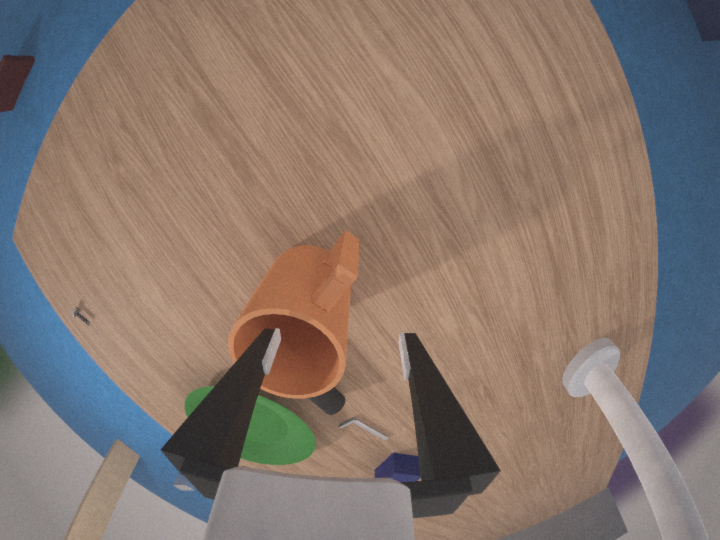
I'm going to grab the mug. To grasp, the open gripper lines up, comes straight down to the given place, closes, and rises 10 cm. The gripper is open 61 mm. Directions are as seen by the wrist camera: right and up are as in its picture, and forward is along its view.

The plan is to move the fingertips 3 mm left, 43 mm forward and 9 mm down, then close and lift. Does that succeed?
Yes

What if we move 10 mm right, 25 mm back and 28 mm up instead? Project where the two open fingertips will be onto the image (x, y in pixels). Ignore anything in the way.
(285, 281) and (430, 284)

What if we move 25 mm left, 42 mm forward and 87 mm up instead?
(262, 190) and (352, 189)

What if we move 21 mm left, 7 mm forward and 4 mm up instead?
(248, 321) and (358, 326)

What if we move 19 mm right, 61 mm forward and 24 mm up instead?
(328, 282) and (414, 284)

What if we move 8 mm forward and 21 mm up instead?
(283, 292) and (397, 294)

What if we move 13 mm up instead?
(279, 309) and (399, 312)

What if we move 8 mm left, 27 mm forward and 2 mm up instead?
(280, 320) and (380, 324)
